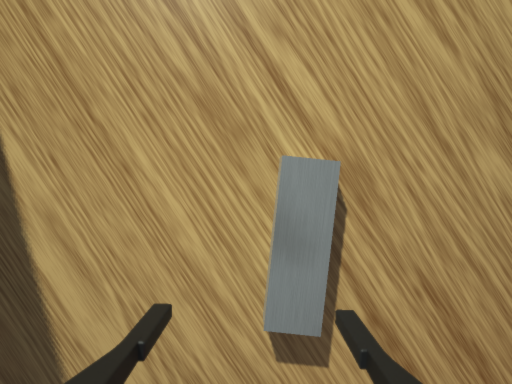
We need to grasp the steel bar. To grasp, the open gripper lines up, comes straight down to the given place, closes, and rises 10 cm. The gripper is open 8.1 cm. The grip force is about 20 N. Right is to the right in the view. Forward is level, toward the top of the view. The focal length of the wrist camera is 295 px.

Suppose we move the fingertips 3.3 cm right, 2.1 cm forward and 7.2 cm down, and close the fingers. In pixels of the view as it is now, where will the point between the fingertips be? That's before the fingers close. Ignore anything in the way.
(300, 241)

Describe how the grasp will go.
It's held firmly, and lifts cleanly.

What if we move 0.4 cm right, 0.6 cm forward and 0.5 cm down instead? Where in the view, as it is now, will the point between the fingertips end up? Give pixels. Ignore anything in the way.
(260, 298)
